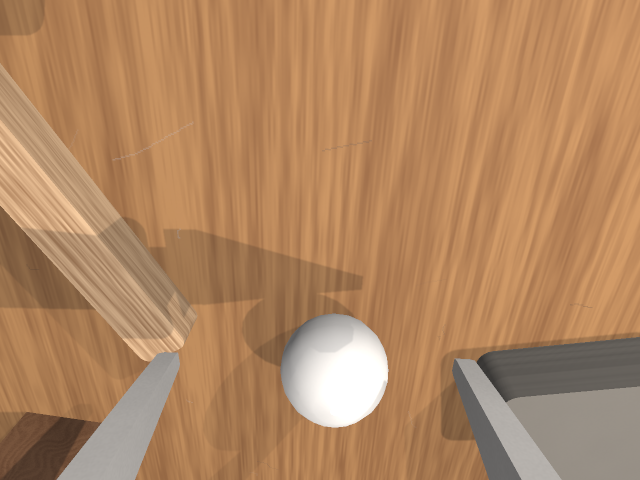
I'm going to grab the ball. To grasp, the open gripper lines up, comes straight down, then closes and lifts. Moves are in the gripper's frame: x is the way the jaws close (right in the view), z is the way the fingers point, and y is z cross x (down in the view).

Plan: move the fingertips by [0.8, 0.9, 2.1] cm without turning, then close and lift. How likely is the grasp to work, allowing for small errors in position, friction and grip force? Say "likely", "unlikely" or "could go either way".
unlikely

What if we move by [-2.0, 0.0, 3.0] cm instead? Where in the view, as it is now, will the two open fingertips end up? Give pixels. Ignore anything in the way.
[154, 303] and [379, 308]

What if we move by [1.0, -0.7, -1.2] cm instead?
[195, 369] and [504, 375]

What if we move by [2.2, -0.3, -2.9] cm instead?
[225, 432] and [576, 440]

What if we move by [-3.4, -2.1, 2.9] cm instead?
[106, 256] and [346, 262]

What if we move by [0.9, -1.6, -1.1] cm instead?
[191, 339] and [507, 346]

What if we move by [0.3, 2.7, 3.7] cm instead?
[222, 347] and [423, 352]
